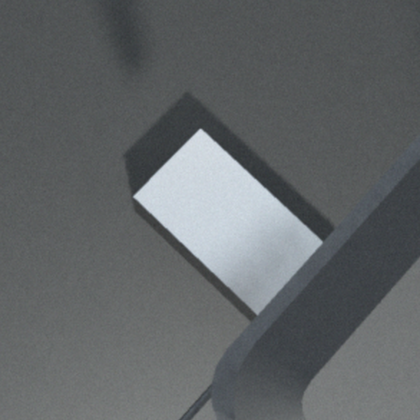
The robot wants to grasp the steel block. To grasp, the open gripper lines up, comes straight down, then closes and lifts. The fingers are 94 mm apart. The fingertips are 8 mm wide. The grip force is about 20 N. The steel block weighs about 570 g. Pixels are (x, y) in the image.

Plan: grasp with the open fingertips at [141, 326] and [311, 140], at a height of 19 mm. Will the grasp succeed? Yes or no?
Yes
